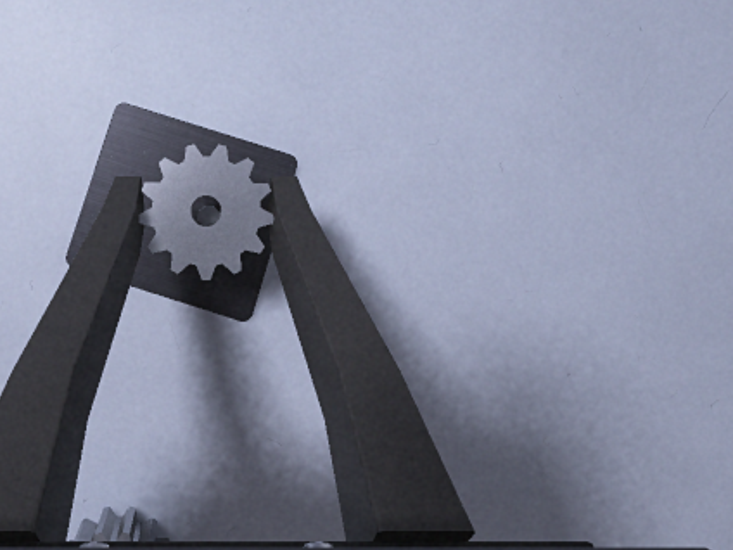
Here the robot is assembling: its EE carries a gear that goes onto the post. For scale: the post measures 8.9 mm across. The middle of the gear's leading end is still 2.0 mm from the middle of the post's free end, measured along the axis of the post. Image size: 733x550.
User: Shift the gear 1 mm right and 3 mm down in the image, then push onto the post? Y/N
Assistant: Yes. It's already straight, so go ahead.
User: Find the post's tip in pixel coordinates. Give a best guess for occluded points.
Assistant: (209, 219)
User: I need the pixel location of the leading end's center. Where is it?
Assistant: (206, 209)
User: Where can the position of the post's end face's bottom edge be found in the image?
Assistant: (209, 231)
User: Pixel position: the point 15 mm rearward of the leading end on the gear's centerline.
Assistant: (206, 210)
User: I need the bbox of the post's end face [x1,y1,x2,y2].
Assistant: [196, 206, 221, 231]
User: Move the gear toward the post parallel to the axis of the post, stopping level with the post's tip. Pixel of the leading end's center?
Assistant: (206, 209)
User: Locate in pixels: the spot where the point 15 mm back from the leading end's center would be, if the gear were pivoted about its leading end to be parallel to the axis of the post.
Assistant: (206, 210)
